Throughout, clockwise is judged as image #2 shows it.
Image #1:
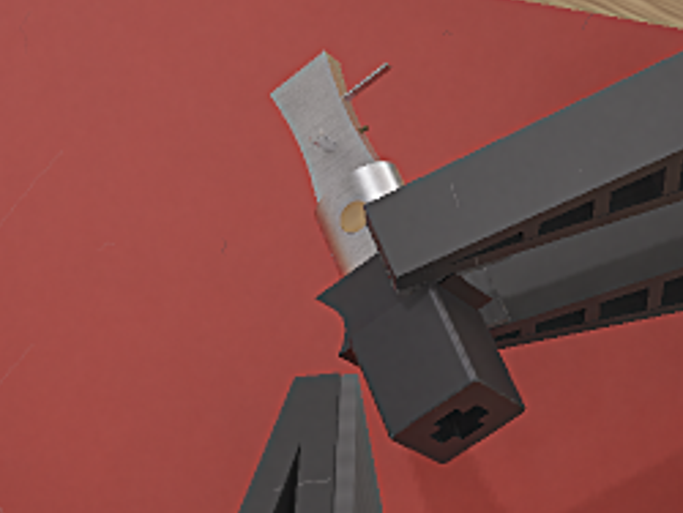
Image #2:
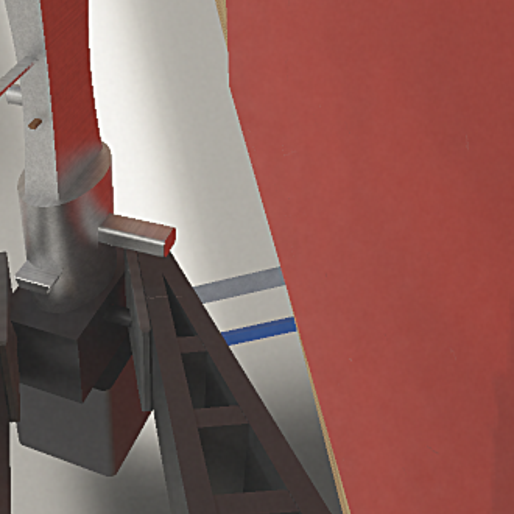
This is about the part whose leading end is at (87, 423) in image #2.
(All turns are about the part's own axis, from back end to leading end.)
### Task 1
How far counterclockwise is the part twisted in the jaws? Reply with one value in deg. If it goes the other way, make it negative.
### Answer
-30.2
